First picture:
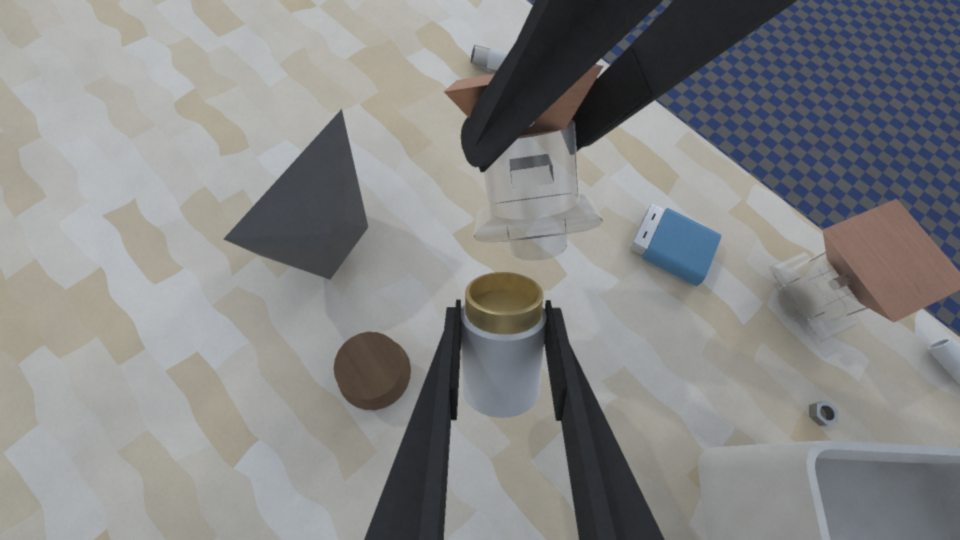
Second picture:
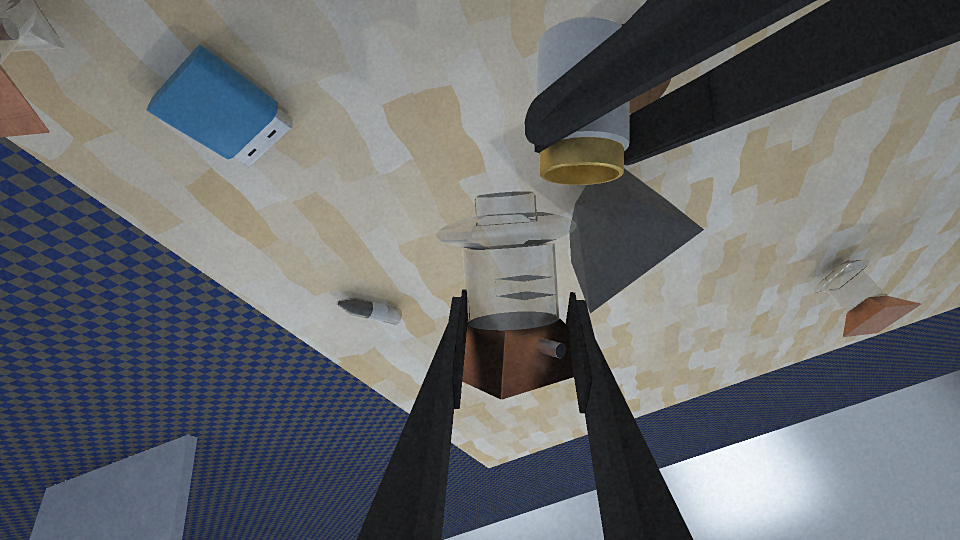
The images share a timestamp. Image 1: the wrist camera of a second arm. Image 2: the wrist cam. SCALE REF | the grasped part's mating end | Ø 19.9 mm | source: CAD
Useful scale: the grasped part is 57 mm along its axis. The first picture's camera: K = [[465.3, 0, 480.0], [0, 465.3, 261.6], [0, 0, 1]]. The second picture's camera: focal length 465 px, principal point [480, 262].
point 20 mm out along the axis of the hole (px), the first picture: [506, 232]
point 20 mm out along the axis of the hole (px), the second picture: [580, 242]
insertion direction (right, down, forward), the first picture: [-0.01, 0.87, 0.49]
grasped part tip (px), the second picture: [504, 194]
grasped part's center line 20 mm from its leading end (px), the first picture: [532, 193]
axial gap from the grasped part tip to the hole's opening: 3.5 mm
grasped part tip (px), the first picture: [538, 248]
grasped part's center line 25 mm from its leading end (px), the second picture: [509, 271]
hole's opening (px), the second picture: [581, 175]
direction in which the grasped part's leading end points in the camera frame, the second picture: [-0.07, -1.00, -0.07]

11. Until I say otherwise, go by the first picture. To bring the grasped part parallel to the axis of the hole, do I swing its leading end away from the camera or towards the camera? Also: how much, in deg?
3° away

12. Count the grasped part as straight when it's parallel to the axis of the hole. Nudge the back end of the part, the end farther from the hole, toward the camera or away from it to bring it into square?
Toward the camera
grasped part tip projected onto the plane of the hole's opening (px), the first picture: [538, 257]

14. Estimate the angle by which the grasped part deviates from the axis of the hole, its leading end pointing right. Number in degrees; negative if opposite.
9

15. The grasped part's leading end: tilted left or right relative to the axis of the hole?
right
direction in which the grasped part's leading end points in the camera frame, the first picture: [0.15, 0.90, 0.42]

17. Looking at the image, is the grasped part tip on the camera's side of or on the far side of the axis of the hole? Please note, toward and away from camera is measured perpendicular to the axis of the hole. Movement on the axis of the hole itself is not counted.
far side
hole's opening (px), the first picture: [504, 291]
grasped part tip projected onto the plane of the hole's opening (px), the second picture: [504, 183]
